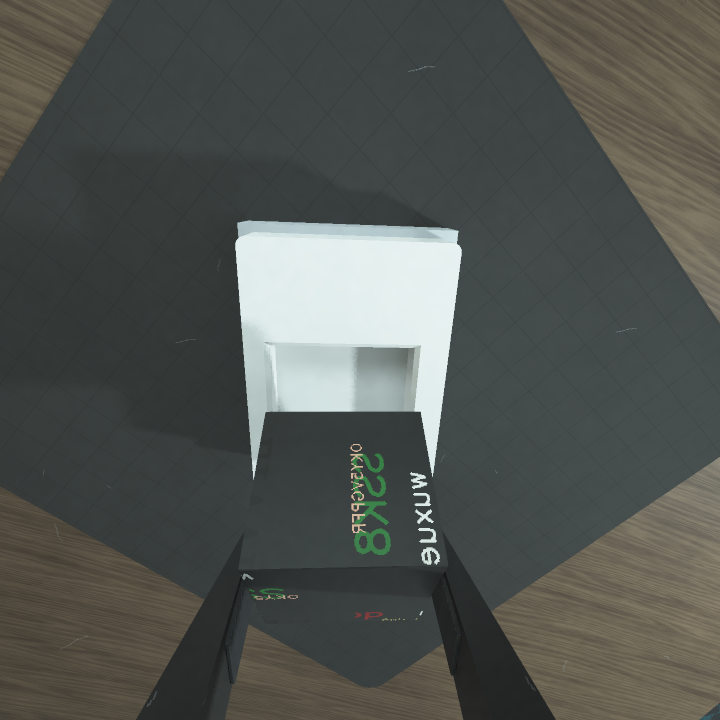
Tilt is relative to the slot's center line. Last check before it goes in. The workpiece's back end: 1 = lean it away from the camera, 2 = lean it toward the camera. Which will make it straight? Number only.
2
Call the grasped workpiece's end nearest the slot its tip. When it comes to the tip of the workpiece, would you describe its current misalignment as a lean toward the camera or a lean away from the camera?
Toward
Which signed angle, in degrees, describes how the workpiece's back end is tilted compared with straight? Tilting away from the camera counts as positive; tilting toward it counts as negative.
+22°
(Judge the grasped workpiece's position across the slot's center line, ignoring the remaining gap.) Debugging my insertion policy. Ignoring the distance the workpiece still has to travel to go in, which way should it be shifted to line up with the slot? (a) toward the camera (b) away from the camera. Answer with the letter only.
a
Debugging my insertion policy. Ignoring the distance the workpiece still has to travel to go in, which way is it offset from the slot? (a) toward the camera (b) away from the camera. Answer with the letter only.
b
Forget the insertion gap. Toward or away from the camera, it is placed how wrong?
Too far away from the camera
